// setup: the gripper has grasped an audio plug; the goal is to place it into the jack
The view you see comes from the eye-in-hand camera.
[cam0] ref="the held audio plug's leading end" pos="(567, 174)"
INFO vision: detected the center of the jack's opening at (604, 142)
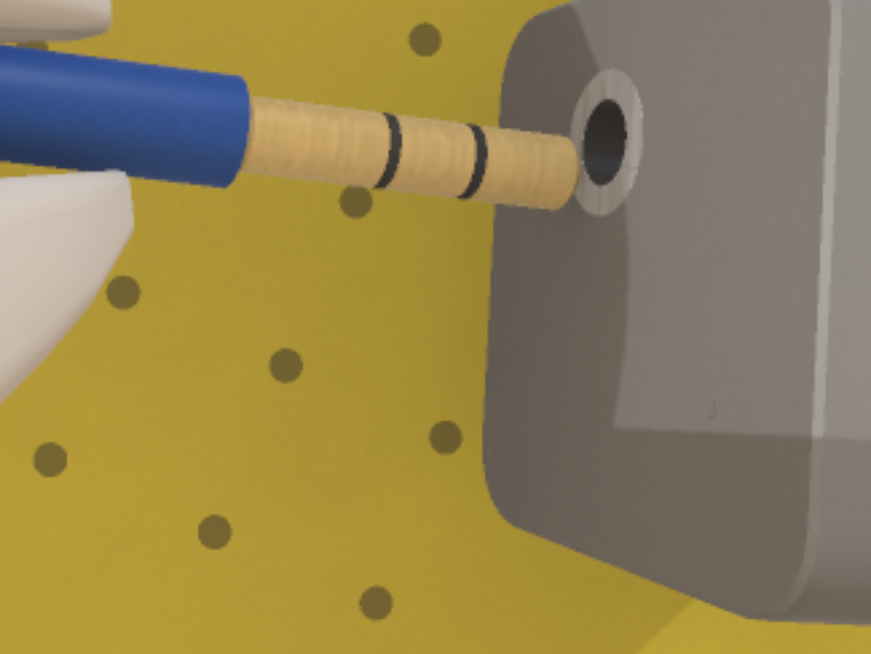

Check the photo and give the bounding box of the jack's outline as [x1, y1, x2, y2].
[582, 99, 627, 185]
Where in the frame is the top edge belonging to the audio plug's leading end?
(571, 148)
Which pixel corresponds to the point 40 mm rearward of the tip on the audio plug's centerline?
(112, 117)
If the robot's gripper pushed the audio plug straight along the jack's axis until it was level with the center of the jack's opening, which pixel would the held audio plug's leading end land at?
(570, 174)
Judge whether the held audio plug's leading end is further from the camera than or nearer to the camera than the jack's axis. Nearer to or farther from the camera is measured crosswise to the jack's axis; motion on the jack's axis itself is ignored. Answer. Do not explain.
Further
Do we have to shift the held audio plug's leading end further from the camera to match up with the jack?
No
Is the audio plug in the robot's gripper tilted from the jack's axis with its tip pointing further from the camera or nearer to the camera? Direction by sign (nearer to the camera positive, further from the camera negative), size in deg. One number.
-3.3
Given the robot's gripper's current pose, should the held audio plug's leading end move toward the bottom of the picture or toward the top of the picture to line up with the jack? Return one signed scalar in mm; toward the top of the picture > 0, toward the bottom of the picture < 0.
2.9
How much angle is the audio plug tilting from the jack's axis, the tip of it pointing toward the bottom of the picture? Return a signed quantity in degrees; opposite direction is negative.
2.9
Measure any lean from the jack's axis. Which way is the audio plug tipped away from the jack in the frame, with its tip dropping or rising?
dropping
